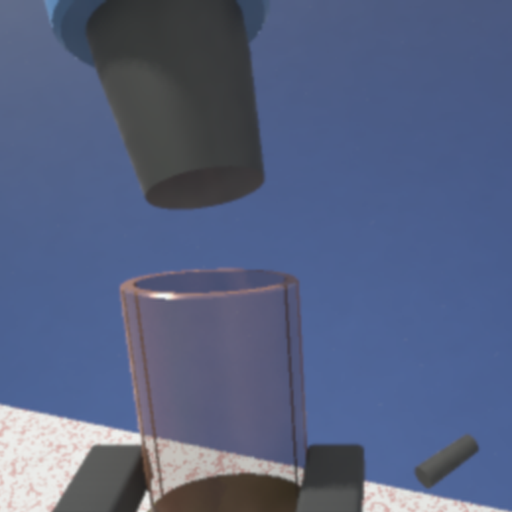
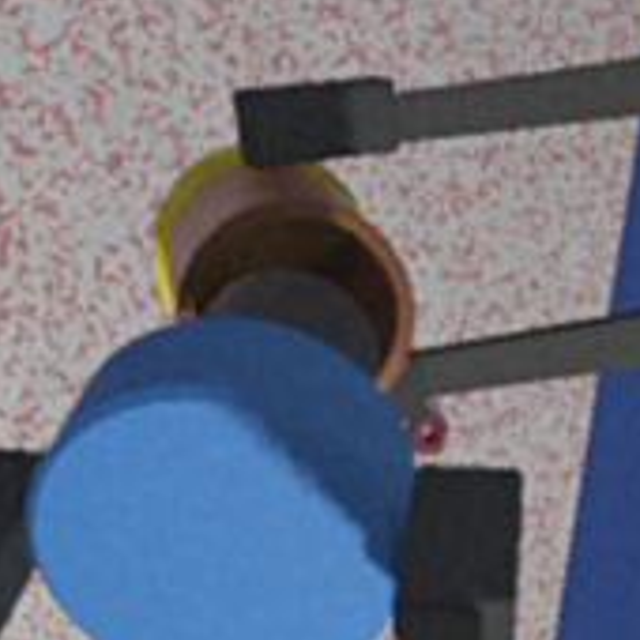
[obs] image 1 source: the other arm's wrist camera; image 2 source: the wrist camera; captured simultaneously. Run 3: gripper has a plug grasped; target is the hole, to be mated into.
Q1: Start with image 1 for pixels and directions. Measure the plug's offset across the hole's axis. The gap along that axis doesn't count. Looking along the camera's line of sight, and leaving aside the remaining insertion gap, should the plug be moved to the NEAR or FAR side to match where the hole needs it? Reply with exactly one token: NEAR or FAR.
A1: NEAR

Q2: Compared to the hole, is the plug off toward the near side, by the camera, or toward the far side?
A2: Toward the far side, 2.4 mm.

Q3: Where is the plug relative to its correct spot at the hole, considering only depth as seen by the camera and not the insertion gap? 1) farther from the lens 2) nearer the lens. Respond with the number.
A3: 1

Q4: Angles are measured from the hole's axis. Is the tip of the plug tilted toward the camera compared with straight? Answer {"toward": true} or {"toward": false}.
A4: {"toward": true}

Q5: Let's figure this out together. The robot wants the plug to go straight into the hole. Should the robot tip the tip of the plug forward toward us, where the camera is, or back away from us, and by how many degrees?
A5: Back away from us, 20 degrees.

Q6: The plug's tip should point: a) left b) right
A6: a

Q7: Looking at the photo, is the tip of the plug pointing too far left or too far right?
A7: It's pointing too far right.

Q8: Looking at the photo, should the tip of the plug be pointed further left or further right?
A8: It should be pointed further left.
